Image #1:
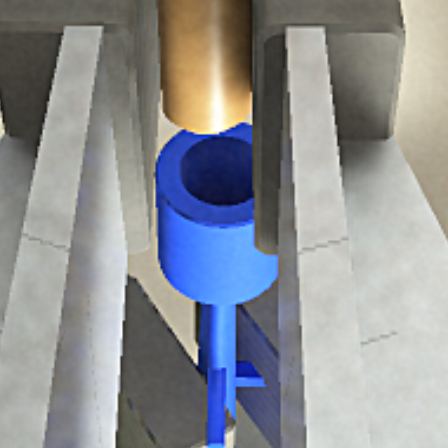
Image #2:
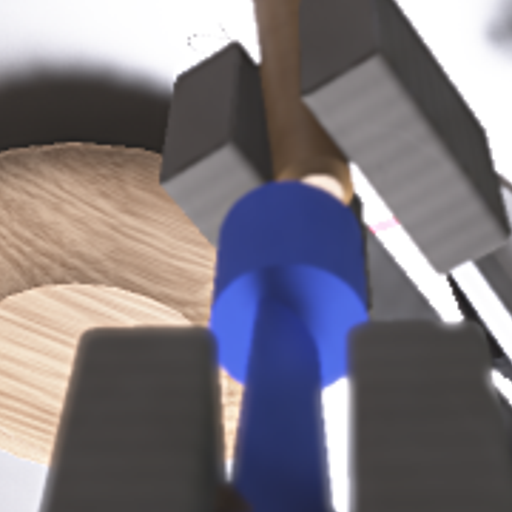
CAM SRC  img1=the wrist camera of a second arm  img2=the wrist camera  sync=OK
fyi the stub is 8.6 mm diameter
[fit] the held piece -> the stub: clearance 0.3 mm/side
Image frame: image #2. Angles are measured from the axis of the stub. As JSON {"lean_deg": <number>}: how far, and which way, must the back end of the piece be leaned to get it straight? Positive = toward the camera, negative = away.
{"lean_deg": -12}

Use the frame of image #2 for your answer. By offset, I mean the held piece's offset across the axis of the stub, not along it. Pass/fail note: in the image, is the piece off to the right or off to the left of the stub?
Off to the left

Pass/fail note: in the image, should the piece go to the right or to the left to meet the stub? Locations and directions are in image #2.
To the right

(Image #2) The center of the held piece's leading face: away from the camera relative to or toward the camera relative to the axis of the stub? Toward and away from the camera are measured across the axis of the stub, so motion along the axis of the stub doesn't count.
toward

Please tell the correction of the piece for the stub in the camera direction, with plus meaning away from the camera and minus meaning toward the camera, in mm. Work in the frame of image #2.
+3.8 mm

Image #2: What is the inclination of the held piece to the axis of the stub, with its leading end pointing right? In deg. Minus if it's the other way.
4

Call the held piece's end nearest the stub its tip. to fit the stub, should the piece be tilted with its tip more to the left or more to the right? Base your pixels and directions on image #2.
left

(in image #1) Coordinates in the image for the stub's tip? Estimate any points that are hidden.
[206, 116]

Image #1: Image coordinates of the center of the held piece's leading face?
[223, 170]

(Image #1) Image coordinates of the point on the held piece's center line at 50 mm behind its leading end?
[216, 377]

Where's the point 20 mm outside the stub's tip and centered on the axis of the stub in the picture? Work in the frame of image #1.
[209, 260]

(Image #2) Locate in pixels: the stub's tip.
[317, 196]

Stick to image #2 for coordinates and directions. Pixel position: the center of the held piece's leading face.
[290, 243]

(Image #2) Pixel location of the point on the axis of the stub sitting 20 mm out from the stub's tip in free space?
[338, 325]

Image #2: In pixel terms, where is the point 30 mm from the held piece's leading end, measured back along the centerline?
[287, 423]

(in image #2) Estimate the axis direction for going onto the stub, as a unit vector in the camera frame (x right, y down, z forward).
[-0.09, -0.70, 0.71]

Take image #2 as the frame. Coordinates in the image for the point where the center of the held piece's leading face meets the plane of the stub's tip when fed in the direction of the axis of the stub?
[280, 174]

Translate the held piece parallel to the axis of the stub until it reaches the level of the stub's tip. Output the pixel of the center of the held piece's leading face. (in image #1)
[222, 85]
